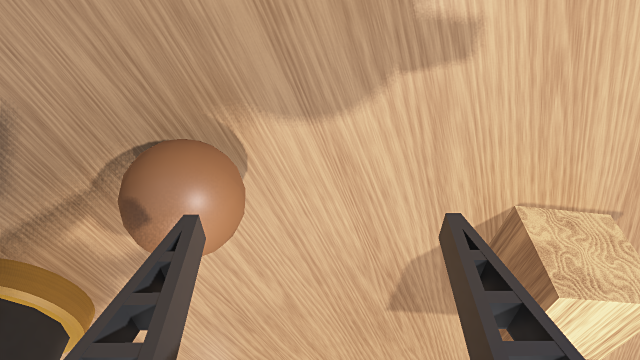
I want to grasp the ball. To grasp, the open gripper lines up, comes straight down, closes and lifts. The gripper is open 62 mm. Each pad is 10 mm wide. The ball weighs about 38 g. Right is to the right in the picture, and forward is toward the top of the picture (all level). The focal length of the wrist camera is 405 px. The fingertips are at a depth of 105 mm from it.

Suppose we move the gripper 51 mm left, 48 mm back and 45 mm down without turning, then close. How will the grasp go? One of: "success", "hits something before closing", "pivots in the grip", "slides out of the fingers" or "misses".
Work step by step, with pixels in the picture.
Open fingertips: (126, 220) and (273, 220)
Their height above the table: 29 mm
Way in: clear.
The fingers overlap it by 20 mm from their tips.
Width at the pads: 46 mm
Once gripped, the pads press on it about 15° from head-on.
Weight: about 38 g
Center of mass: (185, 199), 8 mm horizontally from the middle of where it's gripped
The pads can hold that.
Answer: success

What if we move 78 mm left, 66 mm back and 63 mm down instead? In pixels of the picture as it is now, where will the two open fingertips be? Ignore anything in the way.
(96, 217) and (224, 216)

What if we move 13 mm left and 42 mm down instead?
(190, 131) and (375, 129)

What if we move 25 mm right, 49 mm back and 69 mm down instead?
(307, 182) and (440, 182)

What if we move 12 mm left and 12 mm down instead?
(169, 194) and (389, 192)

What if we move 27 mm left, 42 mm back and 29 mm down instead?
(169, 242) and (331, 241)

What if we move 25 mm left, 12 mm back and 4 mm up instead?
(118, 266) and (344, 265)

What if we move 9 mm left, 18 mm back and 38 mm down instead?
(209, 179) and (382, 178)
